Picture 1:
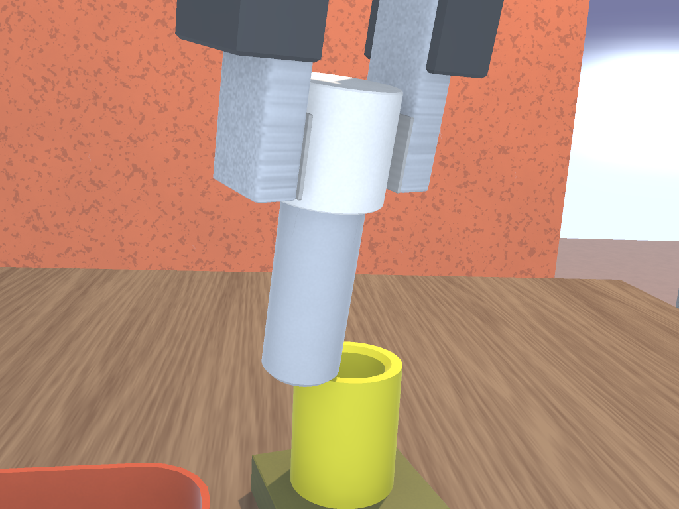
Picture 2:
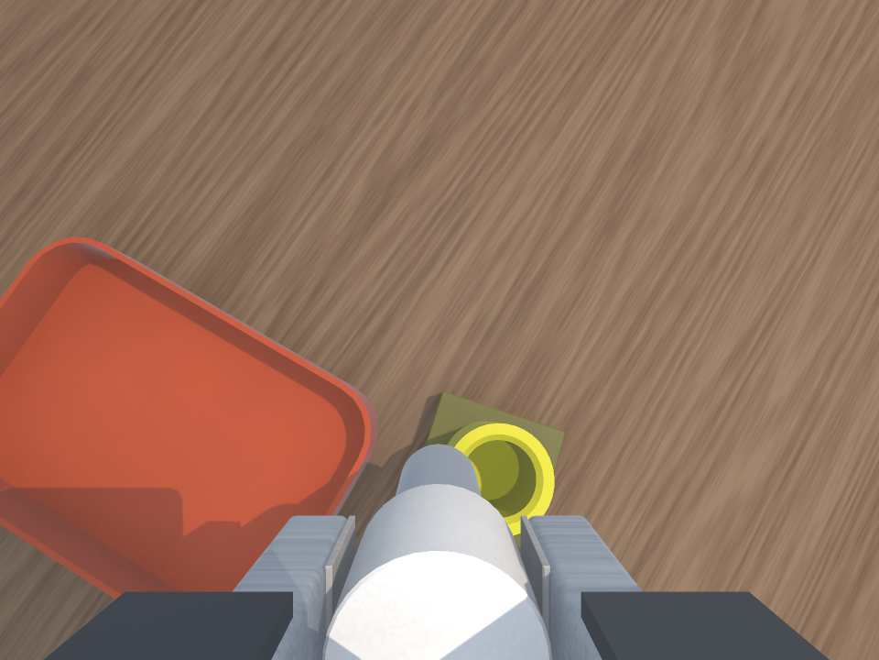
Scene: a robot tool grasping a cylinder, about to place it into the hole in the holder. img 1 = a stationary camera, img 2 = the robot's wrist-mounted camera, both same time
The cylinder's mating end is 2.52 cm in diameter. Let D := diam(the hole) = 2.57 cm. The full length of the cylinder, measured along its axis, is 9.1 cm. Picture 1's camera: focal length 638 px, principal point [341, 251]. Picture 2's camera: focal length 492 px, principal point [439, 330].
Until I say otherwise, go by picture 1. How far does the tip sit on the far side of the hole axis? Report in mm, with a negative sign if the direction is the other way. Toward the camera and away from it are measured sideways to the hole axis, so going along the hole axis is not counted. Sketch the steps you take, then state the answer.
Tip at [299, 368], hole at [348, 360]
Gap along the axis ≈ 1.9 mm
Pushed straight in, it lands at [299, 374]
Its miss has a component of 15.5 px closer to the camera
Scale that way ≈ 1.18 px/mm
Offset = 15.5 / 1.18 = 13.1 mm
Final answer: -13.1
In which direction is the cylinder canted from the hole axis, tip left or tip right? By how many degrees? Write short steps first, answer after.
Tip at [299, 368]
50 mm back along its center line: [320, 223]
If it were straight, that would be at [305, 216]
The difference has a component of 16.0 px right
At about 3.32 px/mm, that's 16.0 / 3.32 = 4.8 mm
Its back end leans asin(4.8 / 50) = 6° that way, so its tip points left
Final answer: 6° left
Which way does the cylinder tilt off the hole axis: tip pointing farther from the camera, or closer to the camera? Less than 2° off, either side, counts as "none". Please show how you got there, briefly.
If it were straight, the cylinder would be seen about 67° from end-on
It's seen about 59° from end-on
Its back end leans 67 - 59 = 8° closer to the camera, so its tip points farther from the camera
Final answer: Farther
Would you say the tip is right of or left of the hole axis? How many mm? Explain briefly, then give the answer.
Tip at [299, 368], hole at [348, 360]
Gap along the axis ≈ 1.9 mm
Pushed straight in, it lands at [299, 374]
Its miss has a component of 48.0 px left
Scale that way ≈ 2.99 px/mm
Offset = 48.0 / 2.99 = 16.1 mm
Final answer: 16.1 mm left
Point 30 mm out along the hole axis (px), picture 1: [353, 276]
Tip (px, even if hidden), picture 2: [438, 480]
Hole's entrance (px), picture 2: [499, 479]
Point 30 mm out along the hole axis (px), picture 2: [513, 493]
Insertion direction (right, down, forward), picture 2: [-0.01, 0.17, 0.99]
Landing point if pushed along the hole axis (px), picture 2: [438, 479]
